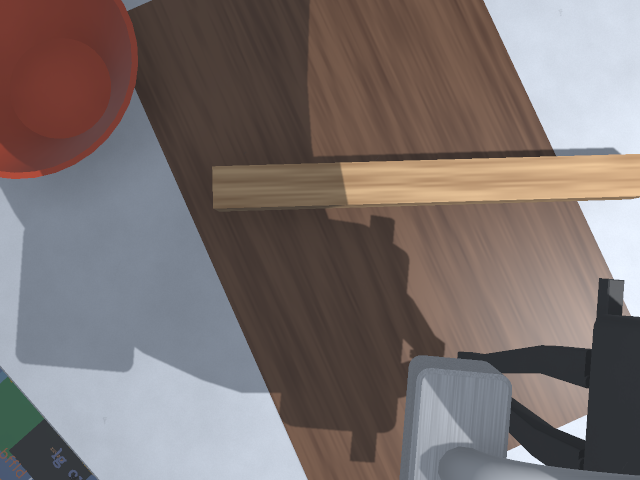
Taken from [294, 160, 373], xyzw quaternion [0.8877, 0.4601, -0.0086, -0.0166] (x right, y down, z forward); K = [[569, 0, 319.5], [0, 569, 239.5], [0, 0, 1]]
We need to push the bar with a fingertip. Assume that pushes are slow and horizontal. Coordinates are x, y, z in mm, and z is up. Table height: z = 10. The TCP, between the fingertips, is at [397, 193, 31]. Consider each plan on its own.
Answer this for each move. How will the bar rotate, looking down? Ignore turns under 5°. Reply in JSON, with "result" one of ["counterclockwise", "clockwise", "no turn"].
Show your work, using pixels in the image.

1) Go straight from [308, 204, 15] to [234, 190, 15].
Center of mass: [427, 183]
Path: [389, 239] to [303, 155]
Looking along the push, its line passes 41 mm left of the center of mass.
Pushing on the left turns it clockwise.
Answer: {"result": "clockwise"}

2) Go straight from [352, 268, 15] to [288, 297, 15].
Center of mass: [427, 183]
Path: [511, 237] to [490, 128]
Looking along the push, its line passes 47 mm right of the center of mass.
Pushing on the right turns it counterclockwise.
Answer: {"result": "counterclockwise"}
